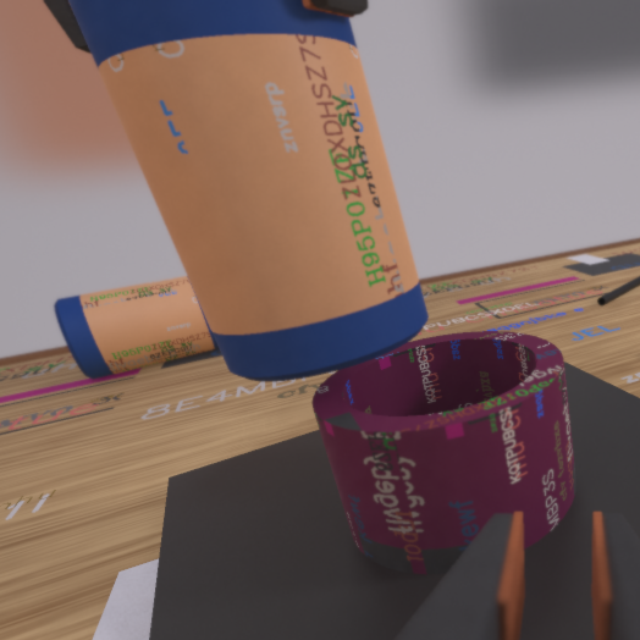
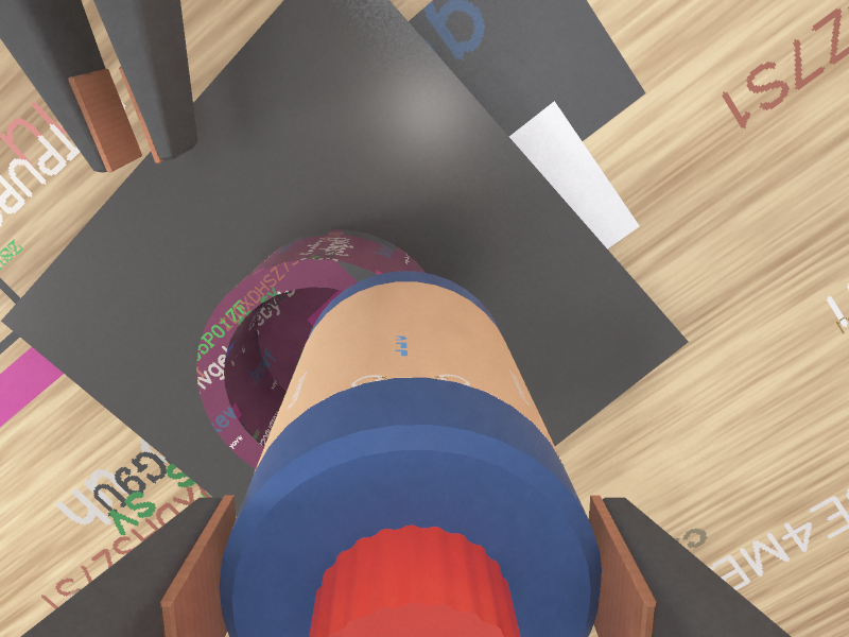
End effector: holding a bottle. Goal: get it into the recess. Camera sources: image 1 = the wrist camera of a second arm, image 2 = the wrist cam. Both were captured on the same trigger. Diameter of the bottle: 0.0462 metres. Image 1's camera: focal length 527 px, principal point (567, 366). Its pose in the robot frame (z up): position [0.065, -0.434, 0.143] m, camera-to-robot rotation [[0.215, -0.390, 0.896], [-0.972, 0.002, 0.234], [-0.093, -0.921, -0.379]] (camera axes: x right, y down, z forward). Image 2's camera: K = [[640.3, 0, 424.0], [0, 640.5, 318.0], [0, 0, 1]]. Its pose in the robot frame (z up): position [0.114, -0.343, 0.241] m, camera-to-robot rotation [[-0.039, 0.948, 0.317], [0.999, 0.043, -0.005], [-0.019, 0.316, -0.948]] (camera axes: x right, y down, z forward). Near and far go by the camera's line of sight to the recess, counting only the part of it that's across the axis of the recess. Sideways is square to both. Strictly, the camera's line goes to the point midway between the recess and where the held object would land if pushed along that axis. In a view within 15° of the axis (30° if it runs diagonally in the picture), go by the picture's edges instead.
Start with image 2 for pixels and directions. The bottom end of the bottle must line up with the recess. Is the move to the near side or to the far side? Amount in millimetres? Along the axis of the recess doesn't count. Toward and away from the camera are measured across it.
far side, 14.9 mm
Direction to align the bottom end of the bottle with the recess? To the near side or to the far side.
far side
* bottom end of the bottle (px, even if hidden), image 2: (405, 366)
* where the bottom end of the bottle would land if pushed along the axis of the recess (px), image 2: (407, 348)
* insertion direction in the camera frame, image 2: [0.02, -0.32, 0.95]
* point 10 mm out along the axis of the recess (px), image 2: (314, 399)
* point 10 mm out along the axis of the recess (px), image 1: (435, 335)
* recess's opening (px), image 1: (442, 371)
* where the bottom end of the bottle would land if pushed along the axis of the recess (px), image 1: (348, 387)
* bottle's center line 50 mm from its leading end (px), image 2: (409, 485)
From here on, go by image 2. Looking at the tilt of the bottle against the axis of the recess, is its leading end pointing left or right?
left
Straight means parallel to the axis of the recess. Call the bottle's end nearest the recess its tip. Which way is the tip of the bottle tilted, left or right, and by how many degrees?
Left, 3 degrees
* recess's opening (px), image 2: (322, 381)
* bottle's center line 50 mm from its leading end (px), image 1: (260, 123)
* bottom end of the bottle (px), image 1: (336, 344)
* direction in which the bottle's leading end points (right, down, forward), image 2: [-0.04, -0.30, 0.95]
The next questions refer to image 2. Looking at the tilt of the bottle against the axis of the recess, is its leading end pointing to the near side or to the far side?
far side
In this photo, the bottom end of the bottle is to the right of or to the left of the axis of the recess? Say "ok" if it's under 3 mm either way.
right
